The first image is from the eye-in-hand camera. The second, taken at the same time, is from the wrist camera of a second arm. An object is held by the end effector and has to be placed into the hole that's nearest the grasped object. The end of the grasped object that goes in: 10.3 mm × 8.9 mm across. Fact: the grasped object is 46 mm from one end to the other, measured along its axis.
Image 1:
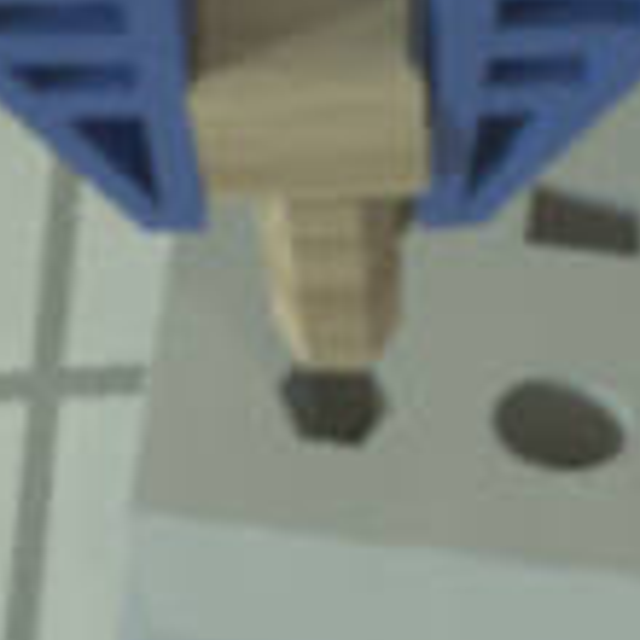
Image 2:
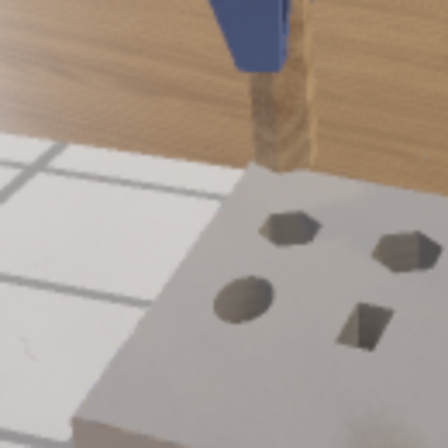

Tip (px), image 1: (339, 318)
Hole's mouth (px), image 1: (336, 394)
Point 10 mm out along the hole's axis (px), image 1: (337, 341)
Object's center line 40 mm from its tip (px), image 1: (309, 30)
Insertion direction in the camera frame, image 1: [0.01, 0.23, 0.97]
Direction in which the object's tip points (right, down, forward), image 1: [0.07, 0.20, 0.98]
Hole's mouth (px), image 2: (290, 228)
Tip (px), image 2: (286, 157)
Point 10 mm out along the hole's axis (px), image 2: (288, 178)
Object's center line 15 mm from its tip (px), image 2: (281, 73)
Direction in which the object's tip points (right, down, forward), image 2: [0.12, 0.84, 0.53]
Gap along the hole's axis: 0.0141 m
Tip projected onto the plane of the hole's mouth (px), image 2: (289, 228)
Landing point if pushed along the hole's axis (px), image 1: (337, 395)
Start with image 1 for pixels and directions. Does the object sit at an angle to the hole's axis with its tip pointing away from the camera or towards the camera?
Away
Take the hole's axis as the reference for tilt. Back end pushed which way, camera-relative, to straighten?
Away from the camera.
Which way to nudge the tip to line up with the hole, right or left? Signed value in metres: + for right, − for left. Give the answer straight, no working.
-0.0001
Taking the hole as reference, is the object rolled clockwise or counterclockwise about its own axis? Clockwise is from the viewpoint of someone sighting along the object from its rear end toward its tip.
Counterclockwise
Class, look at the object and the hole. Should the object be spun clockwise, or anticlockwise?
clockwise
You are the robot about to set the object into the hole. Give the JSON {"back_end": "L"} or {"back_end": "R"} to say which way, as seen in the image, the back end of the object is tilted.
{"back_end": "L"}
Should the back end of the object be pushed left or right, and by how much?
Right, 3°
